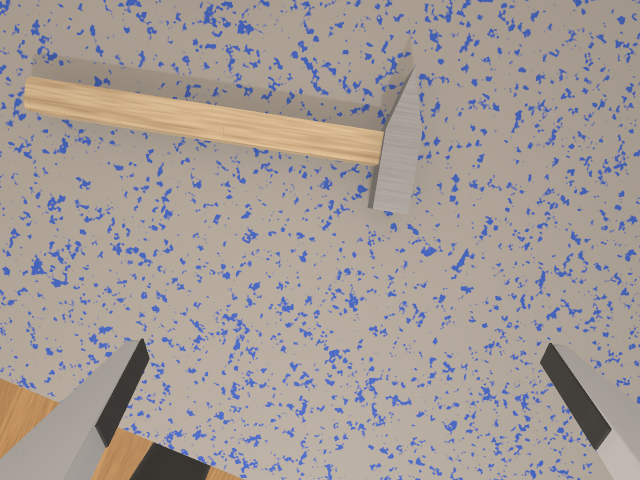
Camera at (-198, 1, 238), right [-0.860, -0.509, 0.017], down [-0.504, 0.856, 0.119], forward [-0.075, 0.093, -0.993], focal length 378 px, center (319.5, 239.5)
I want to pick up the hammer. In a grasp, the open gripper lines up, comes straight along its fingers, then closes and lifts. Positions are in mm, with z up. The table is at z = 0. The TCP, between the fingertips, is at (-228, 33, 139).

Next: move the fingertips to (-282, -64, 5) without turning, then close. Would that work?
No.
